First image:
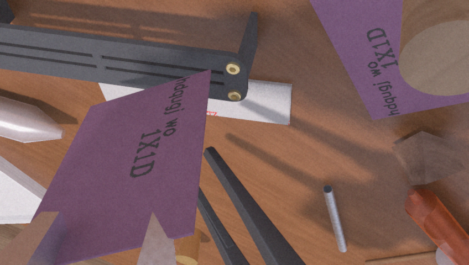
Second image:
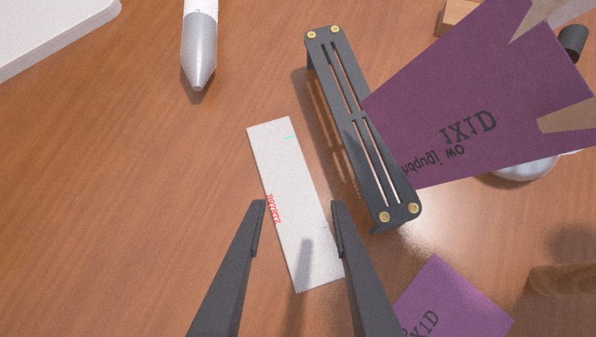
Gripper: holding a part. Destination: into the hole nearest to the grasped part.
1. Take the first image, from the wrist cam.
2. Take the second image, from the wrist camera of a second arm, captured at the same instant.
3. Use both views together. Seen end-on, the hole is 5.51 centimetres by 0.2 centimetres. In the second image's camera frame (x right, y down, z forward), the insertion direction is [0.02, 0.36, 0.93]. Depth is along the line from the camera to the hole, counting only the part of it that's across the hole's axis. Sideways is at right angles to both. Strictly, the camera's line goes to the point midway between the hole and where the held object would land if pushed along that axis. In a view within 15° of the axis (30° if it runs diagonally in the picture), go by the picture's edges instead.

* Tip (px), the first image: [149, 88]
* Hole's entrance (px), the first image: [160, 65]
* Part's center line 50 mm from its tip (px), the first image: [123, 166]
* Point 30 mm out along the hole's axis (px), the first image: [136, 118]
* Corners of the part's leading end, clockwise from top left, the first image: [93, 104], [207, 70], [207, 71], [94, 106]
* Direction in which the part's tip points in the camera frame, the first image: [0.00, -0.58, 0.81]
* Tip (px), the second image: [387, 146]
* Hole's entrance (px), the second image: [381, 157]
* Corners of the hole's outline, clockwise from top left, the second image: [362, 117], [365, 116], [401, 201], [398, 202]
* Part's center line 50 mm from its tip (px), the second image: [464, 108]
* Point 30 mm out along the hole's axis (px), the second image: [395, 132]
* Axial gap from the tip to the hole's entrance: 14 mm
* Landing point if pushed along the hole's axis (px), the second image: [381, 156]
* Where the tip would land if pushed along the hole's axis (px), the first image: [160, 65]
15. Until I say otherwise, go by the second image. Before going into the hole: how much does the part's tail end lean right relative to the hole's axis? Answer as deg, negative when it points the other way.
21
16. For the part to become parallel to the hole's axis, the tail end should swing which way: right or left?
Left
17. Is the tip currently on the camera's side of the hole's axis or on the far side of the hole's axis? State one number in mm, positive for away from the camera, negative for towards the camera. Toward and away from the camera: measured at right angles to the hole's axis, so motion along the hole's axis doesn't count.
0
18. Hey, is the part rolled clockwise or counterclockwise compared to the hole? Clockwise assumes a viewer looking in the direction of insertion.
Counterclockwise
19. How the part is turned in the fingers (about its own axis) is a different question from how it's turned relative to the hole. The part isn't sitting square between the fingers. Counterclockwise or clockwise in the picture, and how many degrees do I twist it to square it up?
Clockwise, 19°
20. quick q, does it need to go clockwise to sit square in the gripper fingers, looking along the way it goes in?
yes
